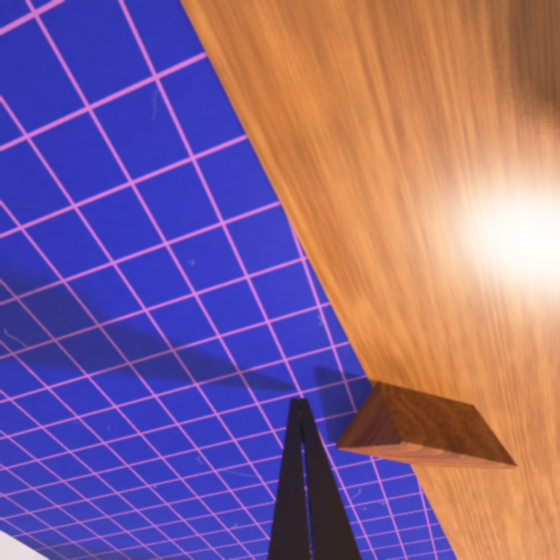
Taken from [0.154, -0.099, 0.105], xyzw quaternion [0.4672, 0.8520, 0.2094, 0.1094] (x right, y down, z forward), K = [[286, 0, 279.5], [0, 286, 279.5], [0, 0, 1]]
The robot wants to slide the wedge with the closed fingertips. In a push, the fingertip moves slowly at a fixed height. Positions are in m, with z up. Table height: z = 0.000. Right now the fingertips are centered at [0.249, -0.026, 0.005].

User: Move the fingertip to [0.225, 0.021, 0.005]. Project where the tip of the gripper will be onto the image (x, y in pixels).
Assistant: [401, 406]

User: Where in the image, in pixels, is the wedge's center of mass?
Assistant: [417, 435]

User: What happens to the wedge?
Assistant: It slides, and turns clockwise by about 15° (seen from above).

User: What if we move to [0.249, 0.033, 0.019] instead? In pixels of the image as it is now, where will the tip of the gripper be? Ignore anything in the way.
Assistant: [396, 465]

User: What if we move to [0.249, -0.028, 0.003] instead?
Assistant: [295, 395]

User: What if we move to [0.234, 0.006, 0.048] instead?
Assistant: [399, 501]

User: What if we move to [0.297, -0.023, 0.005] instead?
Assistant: [255, 452]
